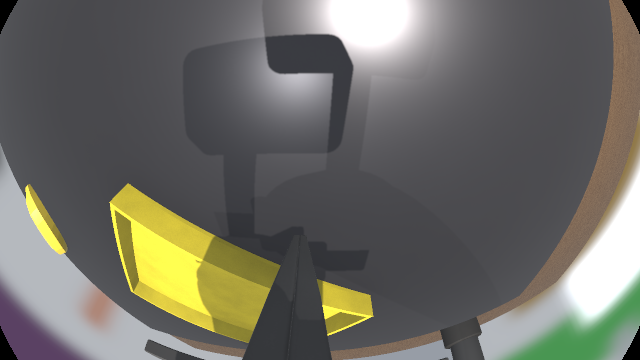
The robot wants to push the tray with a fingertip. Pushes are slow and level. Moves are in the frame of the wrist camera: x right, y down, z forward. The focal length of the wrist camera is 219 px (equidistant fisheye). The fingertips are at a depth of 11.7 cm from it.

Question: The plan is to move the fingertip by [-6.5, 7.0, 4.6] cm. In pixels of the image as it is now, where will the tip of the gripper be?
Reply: [233, 297]

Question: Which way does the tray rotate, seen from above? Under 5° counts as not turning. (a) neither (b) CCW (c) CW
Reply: a
